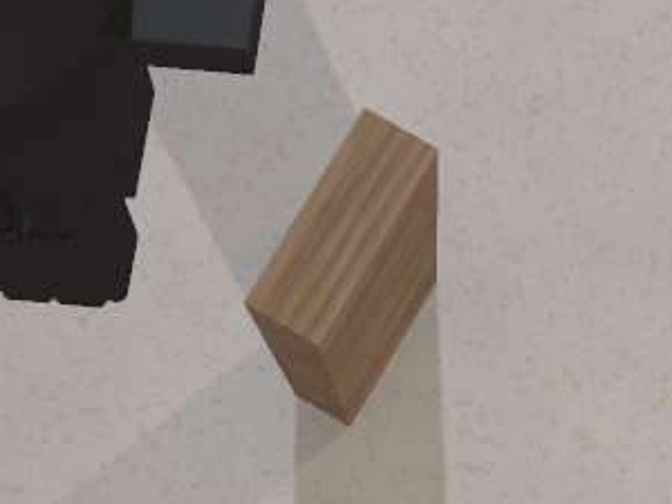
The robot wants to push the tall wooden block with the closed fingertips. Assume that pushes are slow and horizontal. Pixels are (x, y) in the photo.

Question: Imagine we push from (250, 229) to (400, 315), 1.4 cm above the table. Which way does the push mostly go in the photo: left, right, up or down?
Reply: right

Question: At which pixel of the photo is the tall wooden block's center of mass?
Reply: (356, 291)

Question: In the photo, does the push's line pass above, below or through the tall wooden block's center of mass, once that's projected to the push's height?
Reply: Above it

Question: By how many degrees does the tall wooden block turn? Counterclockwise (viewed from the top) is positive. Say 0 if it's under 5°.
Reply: -65
